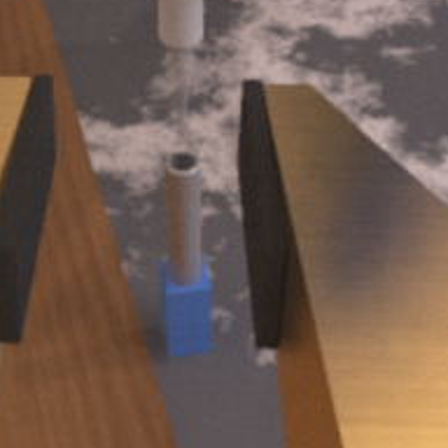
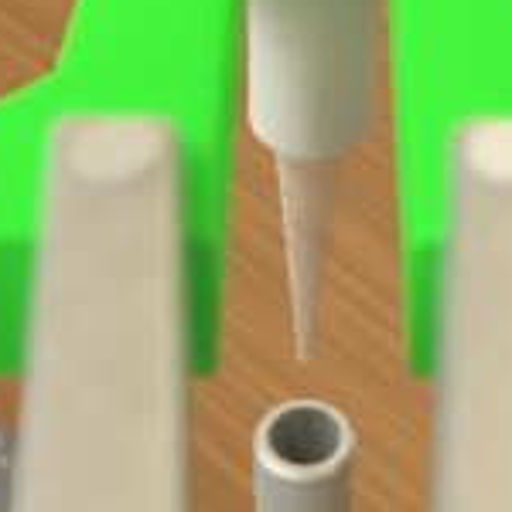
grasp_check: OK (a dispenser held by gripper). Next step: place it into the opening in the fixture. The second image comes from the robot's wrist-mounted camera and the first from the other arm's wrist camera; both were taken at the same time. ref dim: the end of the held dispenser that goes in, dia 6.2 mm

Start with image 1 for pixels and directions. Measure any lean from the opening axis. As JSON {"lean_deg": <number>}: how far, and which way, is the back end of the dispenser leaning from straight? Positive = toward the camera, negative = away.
{"lean_deg": -2}

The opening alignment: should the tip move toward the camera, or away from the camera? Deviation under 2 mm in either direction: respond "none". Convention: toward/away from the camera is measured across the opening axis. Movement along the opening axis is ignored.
none

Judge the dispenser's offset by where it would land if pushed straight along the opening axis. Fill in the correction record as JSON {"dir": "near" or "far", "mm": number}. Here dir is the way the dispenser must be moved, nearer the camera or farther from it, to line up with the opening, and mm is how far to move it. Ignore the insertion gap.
{"dir": "far", "mm": 1}

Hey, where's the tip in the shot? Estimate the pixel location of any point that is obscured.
(181, 134)

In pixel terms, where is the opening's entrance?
(182, 161)

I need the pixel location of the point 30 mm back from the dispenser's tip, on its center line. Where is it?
(180, 35)

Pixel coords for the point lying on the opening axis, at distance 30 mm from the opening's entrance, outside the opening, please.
(181, 70)

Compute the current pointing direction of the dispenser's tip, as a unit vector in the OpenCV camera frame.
[0.01, 0.71, 0.71]

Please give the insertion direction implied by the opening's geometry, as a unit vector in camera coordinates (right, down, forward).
[0.02, 0.68, 0.73]

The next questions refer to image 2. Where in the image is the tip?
(305, 357)

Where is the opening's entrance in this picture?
(304, 435)

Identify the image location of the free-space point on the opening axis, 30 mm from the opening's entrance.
(308, 202)

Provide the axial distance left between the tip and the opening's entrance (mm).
10 mm

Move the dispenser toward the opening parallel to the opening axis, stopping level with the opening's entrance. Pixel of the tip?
(304, 429)

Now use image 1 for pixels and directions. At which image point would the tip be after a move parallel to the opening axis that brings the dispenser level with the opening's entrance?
(181, 163)

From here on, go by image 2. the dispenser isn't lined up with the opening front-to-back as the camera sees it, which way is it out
back, away from the camera

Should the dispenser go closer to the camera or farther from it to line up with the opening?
Closer
